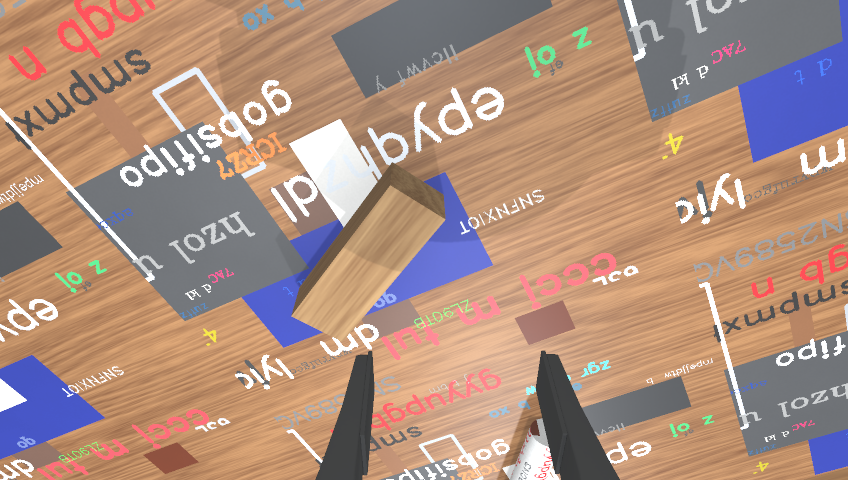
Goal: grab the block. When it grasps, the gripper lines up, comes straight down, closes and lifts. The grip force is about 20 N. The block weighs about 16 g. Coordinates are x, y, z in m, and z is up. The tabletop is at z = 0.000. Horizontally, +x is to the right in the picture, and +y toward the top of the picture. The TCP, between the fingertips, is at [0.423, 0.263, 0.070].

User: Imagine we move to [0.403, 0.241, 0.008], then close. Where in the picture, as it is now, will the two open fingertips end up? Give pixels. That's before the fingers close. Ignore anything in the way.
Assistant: [333, 293] and [450, 293]

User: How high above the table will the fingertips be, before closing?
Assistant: 0.008 m

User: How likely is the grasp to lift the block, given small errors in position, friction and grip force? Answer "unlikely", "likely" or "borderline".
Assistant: unlikely
